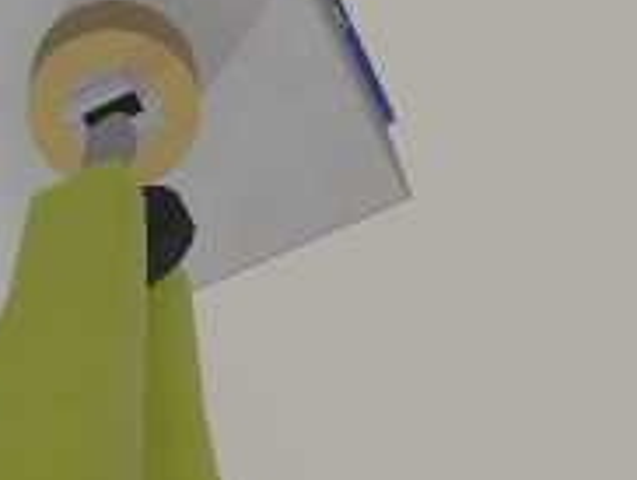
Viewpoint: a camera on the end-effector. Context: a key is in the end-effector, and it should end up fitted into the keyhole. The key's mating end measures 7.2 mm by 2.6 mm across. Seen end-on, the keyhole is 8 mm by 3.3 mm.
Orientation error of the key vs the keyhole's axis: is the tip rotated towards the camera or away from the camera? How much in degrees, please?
0°
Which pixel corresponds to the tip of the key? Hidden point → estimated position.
[113, 123]
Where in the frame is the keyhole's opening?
[113, 112]
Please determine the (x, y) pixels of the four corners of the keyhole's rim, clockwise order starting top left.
[81, 115], [134, 90], [144, 110], [92, 134]
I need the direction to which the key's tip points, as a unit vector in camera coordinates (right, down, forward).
[0.05, -0.45, 0.89]
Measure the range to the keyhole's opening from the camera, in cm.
20.7 cm
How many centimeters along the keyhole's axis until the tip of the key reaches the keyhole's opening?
0.34 cm
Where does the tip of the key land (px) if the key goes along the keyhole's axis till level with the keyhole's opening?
[113, 113]
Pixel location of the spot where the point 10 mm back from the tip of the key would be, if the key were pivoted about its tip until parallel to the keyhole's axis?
[112, 154]
